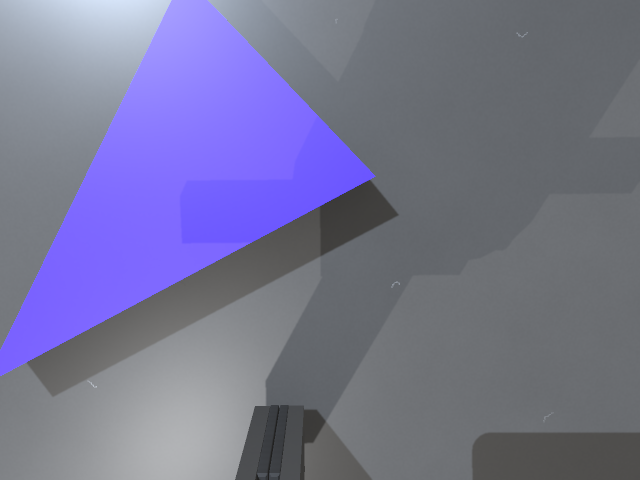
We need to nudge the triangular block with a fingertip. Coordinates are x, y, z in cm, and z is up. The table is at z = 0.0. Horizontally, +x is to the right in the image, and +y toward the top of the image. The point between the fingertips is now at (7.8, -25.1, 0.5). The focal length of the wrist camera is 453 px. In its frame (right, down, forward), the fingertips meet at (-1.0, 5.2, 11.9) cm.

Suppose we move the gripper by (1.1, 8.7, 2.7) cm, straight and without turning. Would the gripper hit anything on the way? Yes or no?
No

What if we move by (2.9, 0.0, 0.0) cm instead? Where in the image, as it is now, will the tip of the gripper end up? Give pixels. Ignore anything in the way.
(392, 435)
